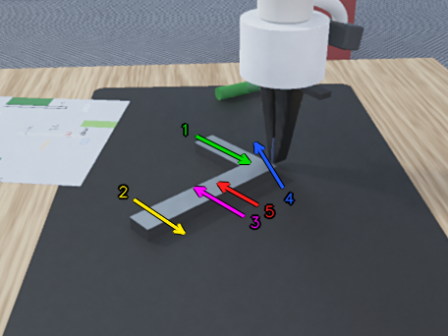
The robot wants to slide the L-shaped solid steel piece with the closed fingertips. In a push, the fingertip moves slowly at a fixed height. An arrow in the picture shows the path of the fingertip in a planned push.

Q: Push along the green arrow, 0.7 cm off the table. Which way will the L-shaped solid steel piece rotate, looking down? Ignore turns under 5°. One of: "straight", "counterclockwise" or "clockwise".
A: clockwise
